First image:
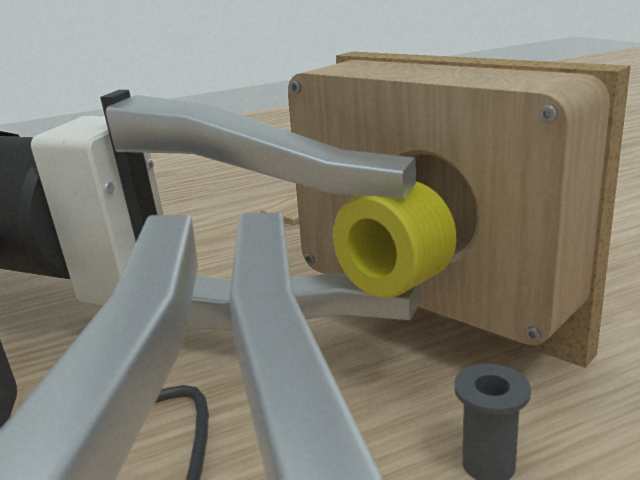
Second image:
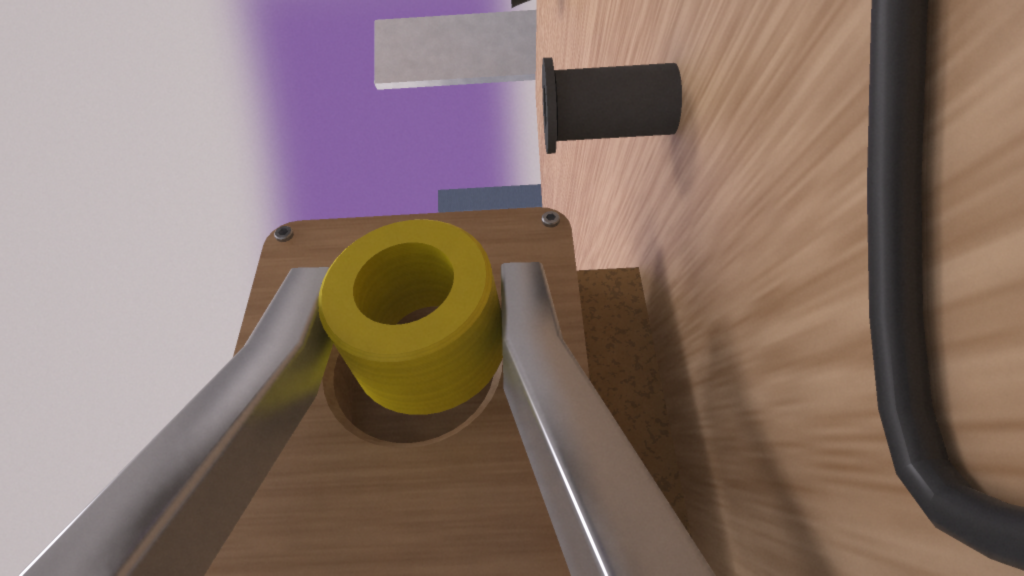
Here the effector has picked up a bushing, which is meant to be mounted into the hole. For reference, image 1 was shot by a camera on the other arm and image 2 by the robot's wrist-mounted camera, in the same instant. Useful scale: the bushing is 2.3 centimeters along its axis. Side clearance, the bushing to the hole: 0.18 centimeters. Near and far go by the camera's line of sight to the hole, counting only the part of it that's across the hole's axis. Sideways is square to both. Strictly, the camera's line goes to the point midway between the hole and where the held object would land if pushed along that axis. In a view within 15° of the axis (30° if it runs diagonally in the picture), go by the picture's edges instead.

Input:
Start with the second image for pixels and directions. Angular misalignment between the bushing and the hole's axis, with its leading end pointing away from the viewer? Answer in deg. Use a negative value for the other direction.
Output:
-1
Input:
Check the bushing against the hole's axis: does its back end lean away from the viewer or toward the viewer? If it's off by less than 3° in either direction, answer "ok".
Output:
ok
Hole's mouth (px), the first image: (425, 208)
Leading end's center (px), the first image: (412, 229)
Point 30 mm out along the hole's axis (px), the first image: (373, 237)
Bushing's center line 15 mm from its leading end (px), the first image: (386, 241)
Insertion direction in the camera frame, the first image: [0.68, -0.34, 0.65]
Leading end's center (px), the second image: (429, 343)
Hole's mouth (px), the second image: (412, 362)
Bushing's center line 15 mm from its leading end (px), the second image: (413, 305)
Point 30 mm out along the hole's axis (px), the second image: (387, 286)
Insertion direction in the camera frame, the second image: [0.05, 0.60, 0.80]
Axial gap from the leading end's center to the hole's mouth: 8.2 mm
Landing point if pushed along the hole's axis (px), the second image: (434, 361)
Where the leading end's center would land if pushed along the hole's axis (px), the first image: (425, 221)
